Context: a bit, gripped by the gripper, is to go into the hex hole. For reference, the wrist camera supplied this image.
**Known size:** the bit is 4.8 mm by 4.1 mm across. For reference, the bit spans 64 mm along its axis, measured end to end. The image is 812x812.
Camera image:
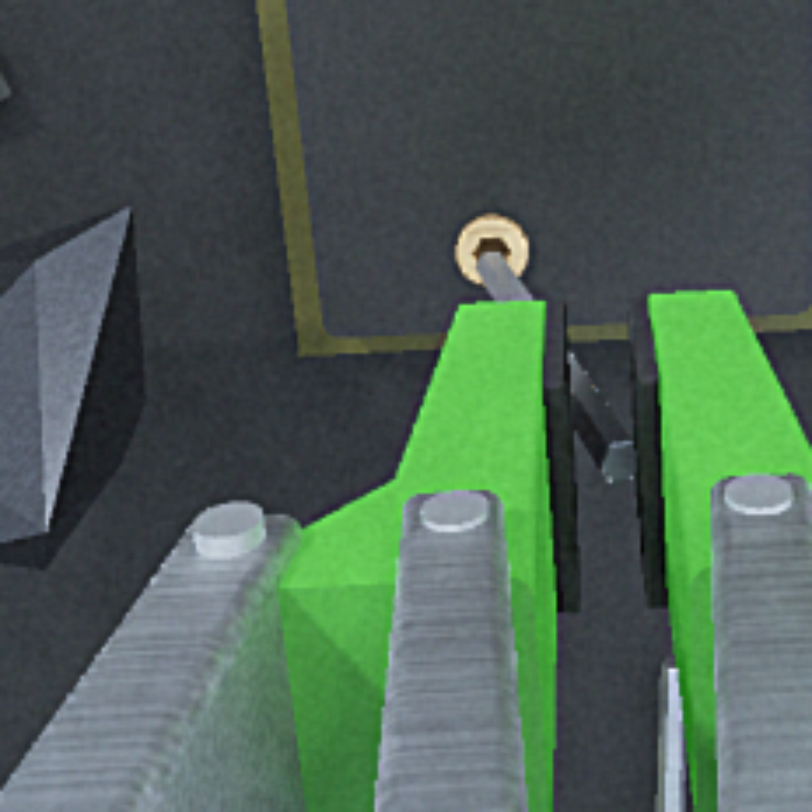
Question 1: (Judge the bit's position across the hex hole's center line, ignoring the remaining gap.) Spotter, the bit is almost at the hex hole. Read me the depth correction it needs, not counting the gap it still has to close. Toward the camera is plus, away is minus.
+1.0 mm
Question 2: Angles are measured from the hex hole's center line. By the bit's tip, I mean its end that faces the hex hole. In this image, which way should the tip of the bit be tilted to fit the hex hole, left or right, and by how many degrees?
Right, 14 degrees
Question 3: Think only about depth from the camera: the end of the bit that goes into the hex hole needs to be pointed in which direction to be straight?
Toward the camera
